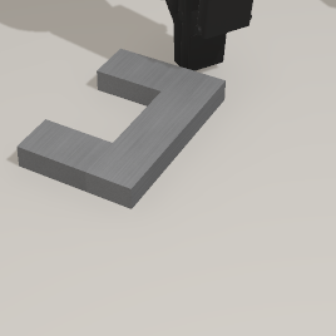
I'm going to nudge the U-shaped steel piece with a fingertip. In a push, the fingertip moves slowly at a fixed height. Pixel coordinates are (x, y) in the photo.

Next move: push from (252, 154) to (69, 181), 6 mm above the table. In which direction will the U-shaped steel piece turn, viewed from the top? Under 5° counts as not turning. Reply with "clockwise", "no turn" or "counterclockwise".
clockwise
